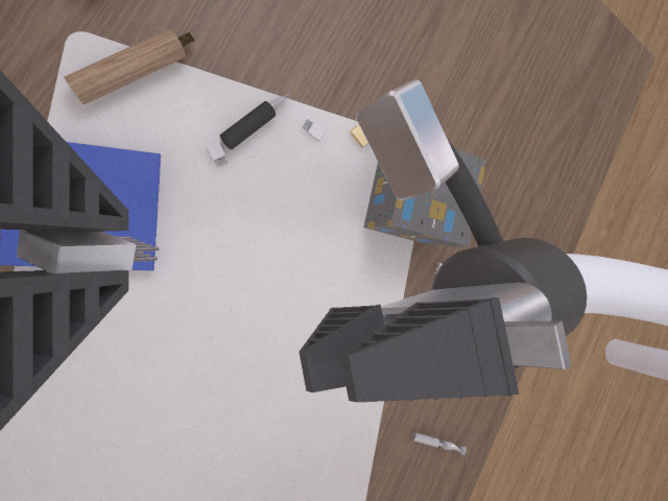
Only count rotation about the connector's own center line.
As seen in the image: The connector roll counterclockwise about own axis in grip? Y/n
no
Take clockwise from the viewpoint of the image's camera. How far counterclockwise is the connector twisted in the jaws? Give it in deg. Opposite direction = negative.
-16
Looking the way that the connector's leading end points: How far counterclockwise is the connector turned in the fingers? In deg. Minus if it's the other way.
-16
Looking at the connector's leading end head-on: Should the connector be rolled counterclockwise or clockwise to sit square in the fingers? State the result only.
clockwise
